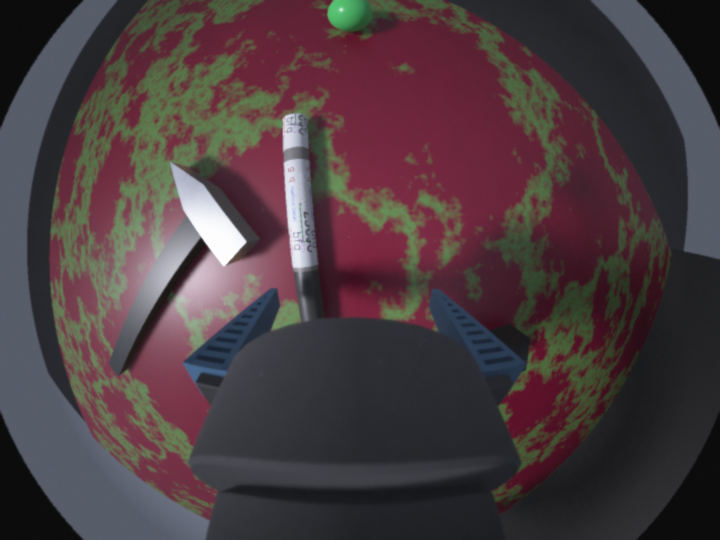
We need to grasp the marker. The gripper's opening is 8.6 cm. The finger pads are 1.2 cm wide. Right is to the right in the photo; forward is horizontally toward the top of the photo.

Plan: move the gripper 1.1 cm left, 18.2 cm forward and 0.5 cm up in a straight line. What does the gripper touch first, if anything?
Nothing
